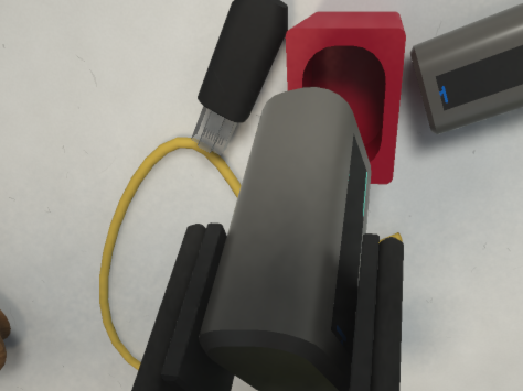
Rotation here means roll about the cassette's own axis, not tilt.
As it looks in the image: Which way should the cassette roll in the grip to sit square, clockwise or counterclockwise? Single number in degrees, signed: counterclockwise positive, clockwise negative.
-15

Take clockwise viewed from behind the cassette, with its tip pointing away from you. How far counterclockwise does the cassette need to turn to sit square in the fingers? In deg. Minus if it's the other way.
-15

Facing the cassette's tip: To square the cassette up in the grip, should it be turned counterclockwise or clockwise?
counterclockwise

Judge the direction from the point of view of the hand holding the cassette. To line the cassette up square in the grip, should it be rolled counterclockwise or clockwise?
clockwise
